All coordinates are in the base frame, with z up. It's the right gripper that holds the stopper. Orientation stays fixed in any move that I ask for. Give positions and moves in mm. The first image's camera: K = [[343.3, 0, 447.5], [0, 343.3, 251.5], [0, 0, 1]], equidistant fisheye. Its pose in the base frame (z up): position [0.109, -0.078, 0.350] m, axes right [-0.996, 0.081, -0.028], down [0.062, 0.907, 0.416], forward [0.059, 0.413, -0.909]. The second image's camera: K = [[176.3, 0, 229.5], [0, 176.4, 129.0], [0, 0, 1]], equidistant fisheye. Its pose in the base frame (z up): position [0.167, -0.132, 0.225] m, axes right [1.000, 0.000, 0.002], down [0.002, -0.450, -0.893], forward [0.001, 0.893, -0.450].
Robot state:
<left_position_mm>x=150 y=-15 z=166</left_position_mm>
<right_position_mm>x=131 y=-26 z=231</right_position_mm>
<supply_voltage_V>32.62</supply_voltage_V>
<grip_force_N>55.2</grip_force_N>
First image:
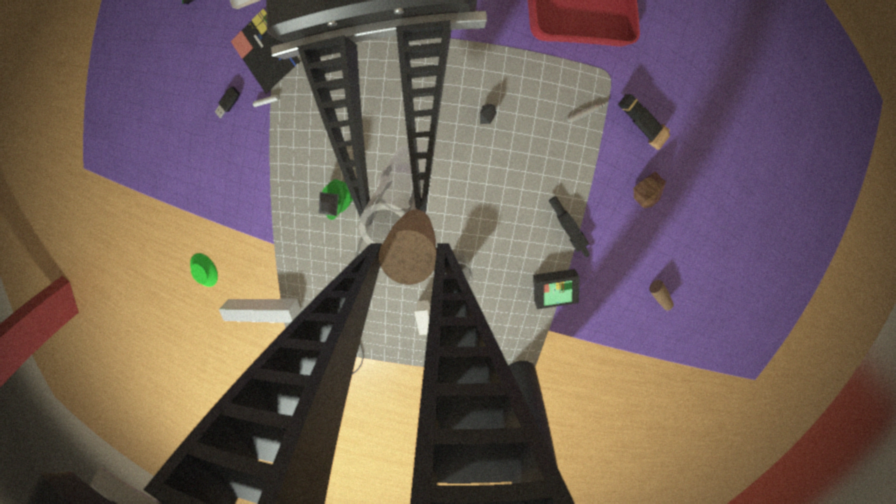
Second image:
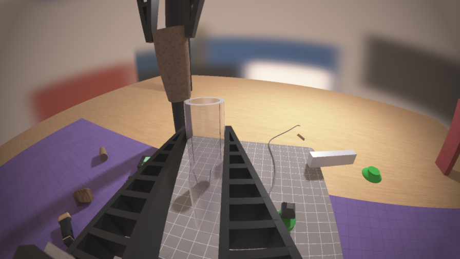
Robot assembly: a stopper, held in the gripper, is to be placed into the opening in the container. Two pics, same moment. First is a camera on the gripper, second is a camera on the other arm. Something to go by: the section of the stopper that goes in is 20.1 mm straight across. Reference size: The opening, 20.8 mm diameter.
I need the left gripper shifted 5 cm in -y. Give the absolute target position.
x=150 y=-65 z=166
